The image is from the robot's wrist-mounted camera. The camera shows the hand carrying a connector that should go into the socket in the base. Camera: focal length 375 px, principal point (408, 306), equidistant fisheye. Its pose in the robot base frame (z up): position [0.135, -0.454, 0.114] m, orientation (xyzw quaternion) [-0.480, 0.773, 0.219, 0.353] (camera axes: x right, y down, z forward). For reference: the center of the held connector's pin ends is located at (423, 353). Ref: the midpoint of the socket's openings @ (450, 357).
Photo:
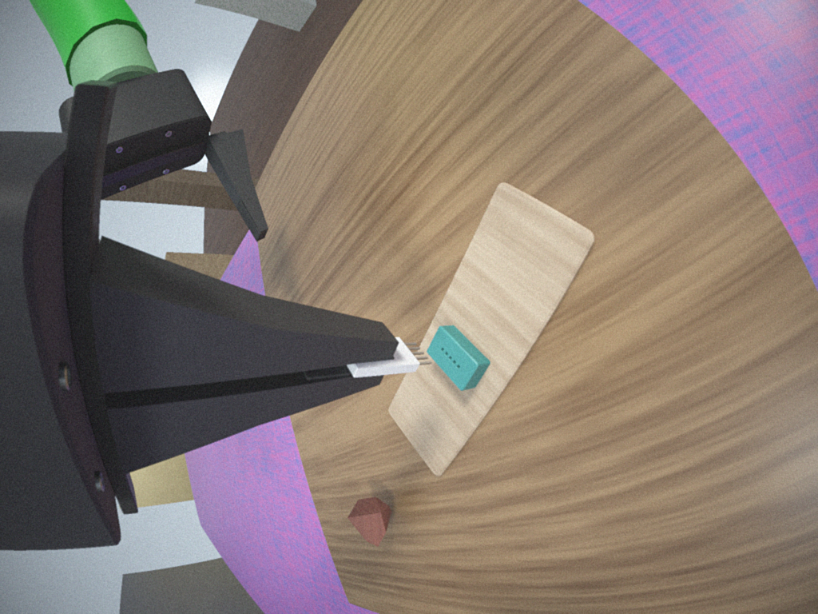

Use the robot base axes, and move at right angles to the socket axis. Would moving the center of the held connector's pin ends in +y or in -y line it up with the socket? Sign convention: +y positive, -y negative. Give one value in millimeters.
3.2
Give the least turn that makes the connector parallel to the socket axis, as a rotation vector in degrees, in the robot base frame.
[1, -2, 0]
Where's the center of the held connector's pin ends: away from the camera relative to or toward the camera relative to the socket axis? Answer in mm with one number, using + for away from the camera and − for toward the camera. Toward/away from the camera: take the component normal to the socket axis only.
-2.5
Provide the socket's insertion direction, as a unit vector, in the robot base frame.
[0.00, 0.00, -1.00]
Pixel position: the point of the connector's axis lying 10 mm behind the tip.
(400, 354)
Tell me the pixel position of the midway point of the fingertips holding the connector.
(384, 353)
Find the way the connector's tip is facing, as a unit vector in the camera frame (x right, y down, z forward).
[0.78, 0.03, 0.63]
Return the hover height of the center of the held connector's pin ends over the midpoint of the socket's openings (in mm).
15.7
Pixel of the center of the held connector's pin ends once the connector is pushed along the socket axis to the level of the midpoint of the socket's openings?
(453, 349)
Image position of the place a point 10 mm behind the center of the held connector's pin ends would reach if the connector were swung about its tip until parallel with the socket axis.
(401, 355)
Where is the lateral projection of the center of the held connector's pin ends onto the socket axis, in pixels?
(419, 362)
